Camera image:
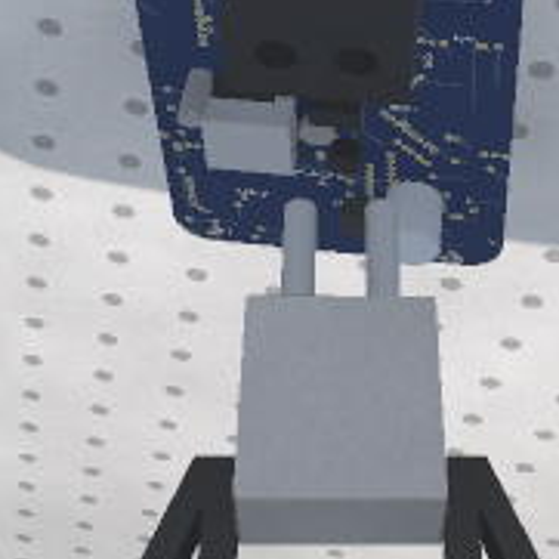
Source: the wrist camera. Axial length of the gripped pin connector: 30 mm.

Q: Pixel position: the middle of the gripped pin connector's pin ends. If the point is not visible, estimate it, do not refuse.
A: [340, 208]

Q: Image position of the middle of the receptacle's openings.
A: [315, 62]

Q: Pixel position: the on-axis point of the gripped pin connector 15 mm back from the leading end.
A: [340, 350]

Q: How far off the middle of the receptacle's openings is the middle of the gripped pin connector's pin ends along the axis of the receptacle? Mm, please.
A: 8 mm

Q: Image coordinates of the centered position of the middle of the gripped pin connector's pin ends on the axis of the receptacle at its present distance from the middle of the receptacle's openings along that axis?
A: [302, 126]

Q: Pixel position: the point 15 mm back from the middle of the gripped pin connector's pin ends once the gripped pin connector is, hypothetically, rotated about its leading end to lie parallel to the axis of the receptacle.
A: [318, 349]

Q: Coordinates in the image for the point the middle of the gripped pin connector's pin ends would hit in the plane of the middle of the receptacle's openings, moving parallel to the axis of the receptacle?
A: [351, 144]

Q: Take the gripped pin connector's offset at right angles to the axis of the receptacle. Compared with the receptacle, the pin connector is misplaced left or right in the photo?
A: Right

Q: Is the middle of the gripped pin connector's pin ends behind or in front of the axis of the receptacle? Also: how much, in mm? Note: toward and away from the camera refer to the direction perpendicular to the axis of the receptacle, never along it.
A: behind, 12 mm

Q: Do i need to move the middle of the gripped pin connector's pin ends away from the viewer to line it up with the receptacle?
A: no

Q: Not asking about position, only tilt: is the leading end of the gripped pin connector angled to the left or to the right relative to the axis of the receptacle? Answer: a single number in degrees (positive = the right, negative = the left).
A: -7

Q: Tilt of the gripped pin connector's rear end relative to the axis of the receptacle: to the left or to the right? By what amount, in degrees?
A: right, 7°
